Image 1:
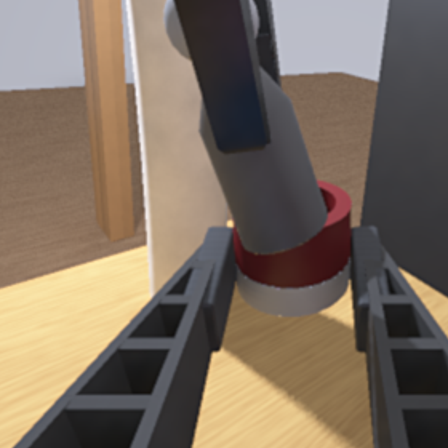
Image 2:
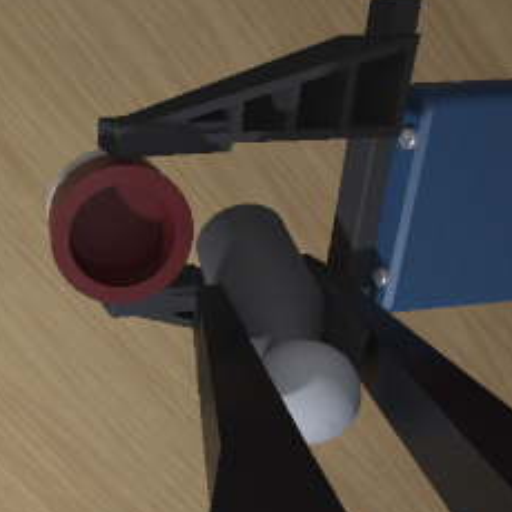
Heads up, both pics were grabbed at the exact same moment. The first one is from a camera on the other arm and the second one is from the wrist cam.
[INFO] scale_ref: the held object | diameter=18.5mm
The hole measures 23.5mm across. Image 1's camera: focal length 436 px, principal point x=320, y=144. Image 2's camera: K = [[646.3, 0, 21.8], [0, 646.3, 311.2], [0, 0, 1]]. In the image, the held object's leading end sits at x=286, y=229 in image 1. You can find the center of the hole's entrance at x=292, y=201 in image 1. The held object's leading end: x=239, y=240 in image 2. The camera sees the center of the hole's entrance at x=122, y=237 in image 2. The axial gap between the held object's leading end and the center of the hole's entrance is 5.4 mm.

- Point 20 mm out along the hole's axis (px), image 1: x=290, y=128
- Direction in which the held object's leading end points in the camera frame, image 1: [0.28, 0.92, 0.27]
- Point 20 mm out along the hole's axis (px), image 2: x=137, y=267
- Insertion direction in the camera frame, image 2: [0.00, -0.39, 0.92]
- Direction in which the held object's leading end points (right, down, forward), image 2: [0.02, -0.64, 0.77]
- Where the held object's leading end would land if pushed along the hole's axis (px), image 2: x=232, y=233
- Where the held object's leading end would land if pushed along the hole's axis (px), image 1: x=286, y=252
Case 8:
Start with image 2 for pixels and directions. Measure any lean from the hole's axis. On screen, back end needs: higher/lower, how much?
Higher, 17°
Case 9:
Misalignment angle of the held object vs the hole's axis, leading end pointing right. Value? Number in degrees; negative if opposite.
1
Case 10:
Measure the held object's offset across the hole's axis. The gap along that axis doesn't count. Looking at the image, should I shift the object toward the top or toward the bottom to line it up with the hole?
Shift it toward the bottom of the image.
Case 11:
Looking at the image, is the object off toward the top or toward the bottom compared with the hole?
It's off toward the top of the image.
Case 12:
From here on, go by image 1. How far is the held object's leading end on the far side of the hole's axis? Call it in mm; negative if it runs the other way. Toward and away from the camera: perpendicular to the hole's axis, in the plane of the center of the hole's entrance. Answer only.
-24.1
